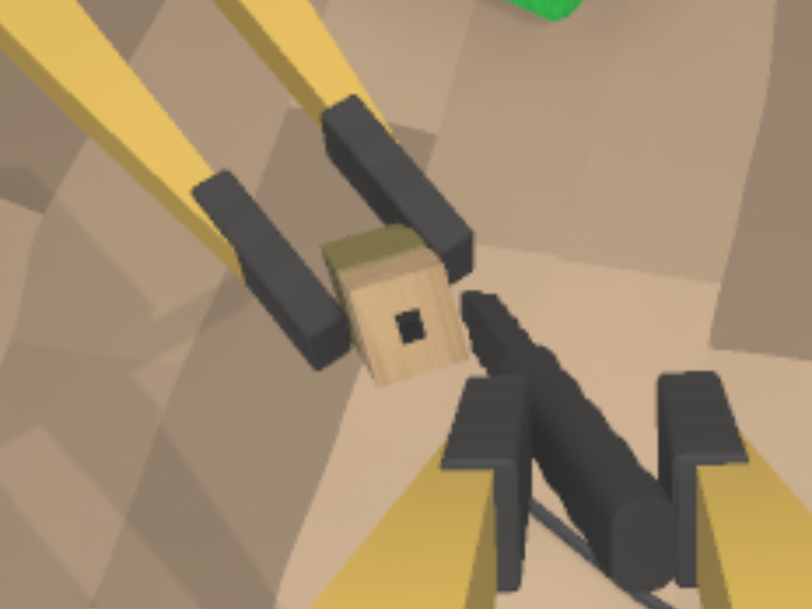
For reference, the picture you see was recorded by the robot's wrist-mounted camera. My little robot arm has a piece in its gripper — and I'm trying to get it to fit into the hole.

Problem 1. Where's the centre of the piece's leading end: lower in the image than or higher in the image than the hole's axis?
Higher

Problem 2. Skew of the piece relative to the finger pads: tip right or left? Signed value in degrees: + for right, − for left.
-15

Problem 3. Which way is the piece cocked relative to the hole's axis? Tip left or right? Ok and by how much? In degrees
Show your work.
Tip at (470, 304)
50 mm back along its center line: (557, 424)
If it were straight, that would be at (572, 419)
The difference has a component of 15.3 px left
At about 8.88 px/mm, that's 15.3 / 8.88 = 1.7 mm
Its tail end leans asin(1.7 / 50) = 2° that way, so its tip points right
=> Right, 2°
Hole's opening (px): (410, 326)
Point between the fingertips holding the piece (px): (594, 429)
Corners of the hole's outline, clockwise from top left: (394, 315), (418, 307), (426, 337), (402, 345)
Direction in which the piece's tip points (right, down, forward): [-0.31, -0.33, 0.89]
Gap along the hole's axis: 0.6 mm
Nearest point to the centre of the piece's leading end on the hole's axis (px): (411, 327)
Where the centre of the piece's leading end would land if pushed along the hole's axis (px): (469, 303)
